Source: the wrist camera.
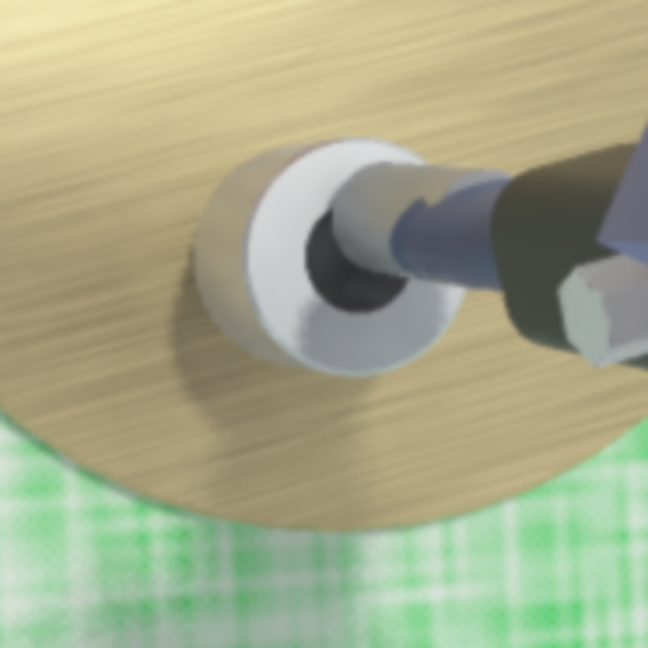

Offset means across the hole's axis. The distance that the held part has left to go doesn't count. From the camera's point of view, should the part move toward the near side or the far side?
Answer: Toward the near side.
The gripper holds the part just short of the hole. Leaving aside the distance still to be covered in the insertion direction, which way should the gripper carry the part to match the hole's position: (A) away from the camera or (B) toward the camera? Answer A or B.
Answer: B
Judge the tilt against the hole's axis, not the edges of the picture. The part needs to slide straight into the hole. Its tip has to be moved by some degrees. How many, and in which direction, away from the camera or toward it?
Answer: 5.3 degrees, away from the camera.
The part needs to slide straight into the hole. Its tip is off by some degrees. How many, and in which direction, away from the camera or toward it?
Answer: 5.3 degrees, toward the camera.
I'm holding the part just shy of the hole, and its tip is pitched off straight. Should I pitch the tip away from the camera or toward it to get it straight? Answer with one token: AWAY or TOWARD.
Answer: AWAY
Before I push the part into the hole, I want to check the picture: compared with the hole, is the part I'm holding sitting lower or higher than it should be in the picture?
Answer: higher
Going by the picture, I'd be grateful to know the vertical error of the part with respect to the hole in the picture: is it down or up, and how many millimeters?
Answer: Up, 2.9 mm
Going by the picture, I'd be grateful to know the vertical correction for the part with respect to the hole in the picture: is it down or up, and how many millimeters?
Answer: Down, 2.9 mm
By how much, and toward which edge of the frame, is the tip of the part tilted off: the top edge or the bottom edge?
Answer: 4.0° toward the top edge
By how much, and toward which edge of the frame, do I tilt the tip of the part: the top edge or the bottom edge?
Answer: 4.0° toward the bottom edge
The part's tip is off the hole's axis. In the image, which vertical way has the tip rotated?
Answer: Up
